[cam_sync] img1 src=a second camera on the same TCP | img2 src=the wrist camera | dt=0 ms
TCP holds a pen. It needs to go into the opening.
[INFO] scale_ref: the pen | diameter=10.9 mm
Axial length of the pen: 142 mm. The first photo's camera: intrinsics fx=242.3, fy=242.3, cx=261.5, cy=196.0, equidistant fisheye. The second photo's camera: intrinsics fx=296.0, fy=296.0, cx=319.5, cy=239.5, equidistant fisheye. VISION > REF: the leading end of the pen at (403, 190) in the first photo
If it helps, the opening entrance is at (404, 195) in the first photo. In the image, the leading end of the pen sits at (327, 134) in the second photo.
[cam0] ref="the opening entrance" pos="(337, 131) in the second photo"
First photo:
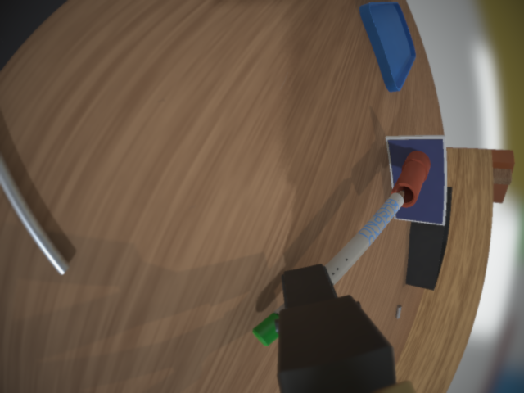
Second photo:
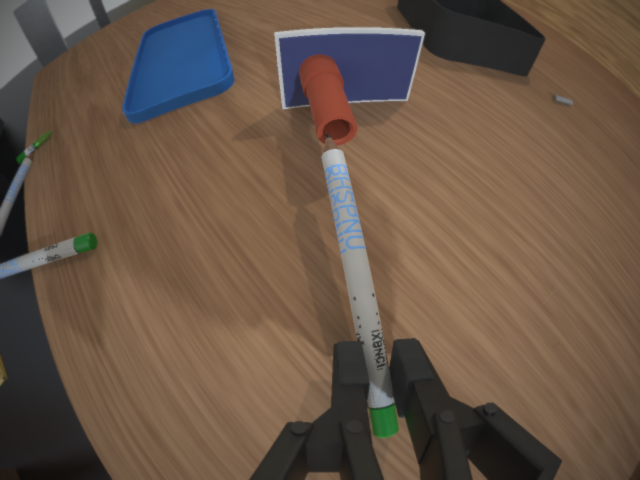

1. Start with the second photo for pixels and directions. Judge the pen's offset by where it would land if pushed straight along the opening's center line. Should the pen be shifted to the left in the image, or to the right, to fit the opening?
It should be shifted to the right.

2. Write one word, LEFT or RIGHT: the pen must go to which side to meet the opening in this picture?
RIGHT

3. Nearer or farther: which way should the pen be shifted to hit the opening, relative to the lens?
Farther

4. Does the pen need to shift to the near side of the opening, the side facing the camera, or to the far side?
far

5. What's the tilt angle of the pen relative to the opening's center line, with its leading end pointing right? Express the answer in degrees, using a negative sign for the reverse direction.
2

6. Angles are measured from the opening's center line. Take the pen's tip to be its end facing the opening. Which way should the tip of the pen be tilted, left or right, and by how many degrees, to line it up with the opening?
Left, 2 degrees

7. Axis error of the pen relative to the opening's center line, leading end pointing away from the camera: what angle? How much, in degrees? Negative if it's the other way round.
-8

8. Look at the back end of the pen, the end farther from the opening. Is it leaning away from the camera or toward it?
Away
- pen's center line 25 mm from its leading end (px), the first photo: (390, 208)
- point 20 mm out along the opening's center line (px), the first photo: (397, 209)
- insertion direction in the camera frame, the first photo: [0.66, -0.50, 0.56]
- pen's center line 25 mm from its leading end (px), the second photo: (337, 175)
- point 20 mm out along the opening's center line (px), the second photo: (345, 159)
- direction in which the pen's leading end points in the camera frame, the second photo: [-0.17, -0.94, 0.30]
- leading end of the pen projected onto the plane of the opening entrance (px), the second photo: (326, 131)
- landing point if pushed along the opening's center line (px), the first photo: (404, 189)
